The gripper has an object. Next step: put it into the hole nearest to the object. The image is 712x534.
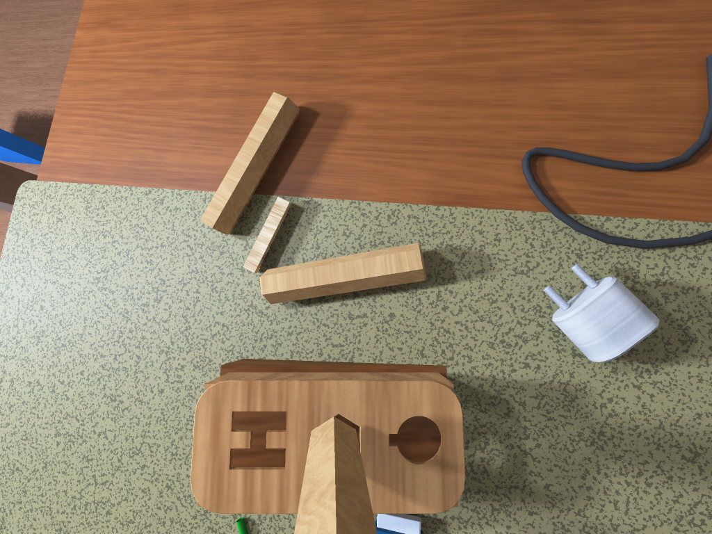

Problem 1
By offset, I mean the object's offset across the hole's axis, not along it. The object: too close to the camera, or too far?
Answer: Too close

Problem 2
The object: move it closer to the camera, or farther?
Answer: Farther

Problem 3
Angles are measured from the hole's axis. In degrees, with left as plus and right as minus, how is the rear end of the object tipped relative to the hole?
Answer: -4.2°

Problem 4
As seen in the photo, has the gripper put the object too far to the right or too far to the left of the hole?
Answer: It has put it too far to the left.

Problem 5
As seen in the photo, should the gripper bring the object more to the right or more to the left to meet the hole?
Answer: It should bring it more to the right.

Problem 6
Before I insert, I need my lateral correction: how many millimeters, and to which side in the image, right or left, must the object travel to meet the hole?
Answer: 2 mm, right
